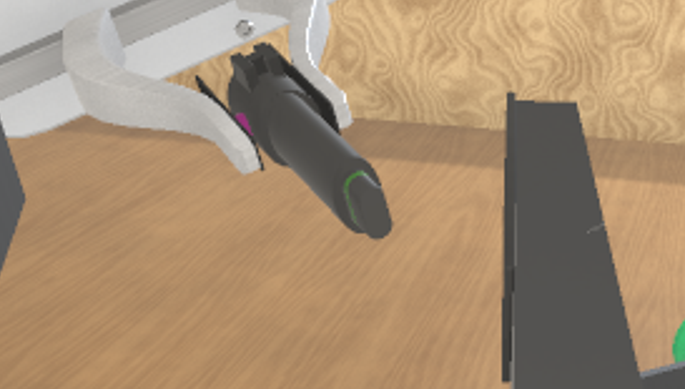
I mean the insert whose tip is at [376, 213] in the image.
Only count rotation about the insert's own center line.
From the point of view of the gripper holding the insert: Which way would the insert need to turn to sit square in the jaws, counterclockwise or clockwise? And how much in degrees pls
0°
